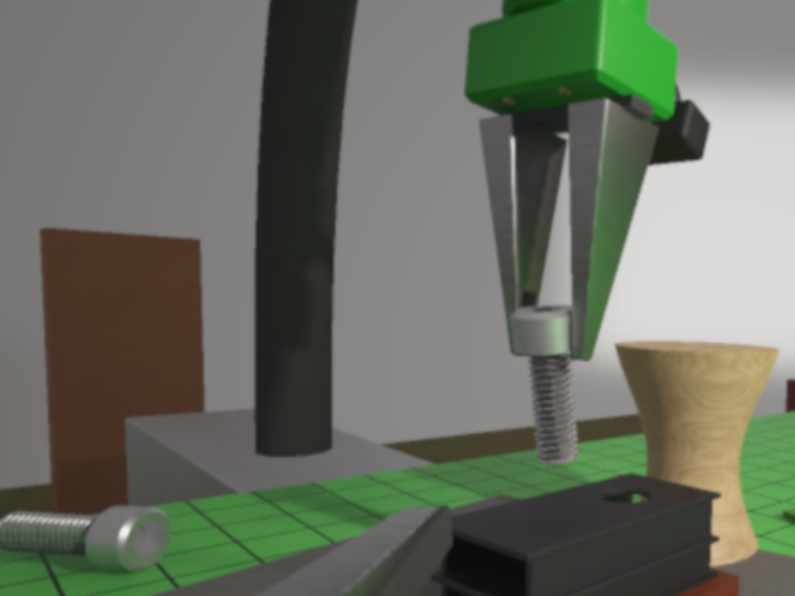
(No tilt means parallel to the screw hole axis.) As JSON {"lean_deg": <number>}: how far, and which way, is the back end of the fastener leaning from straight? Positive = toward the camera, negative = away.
{"lean_deg": 8}
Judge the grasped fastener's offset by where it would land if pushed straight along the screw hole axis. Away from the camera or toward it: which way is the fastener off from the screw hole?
away
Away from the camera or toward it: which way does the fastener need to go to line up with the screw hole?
toward
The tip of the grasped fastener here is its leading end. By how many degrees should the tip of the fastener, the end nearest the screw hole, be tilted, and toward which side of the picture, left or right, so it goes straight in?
5° to the left
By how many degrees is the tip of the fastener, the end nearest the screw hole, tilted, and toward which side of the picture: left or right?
5° to the right
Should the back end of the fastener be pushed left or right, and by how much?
Right, 5°
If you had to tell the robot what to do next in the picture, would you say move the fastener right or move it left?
I'd say move it right.
